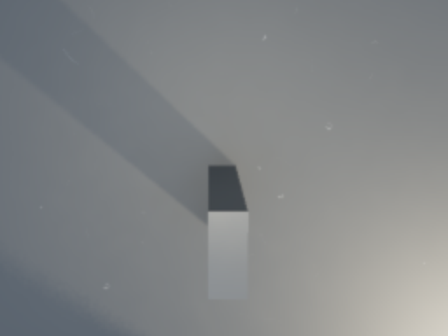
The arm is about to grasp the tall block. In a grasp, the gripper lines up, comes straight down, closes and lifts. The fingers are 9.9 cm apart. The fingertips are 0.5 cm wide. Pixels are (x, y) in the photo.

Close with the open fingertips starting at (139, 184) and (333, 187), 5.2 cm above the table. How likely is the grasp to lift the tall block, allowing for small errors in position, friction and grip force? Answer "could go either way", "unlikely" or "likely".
likely
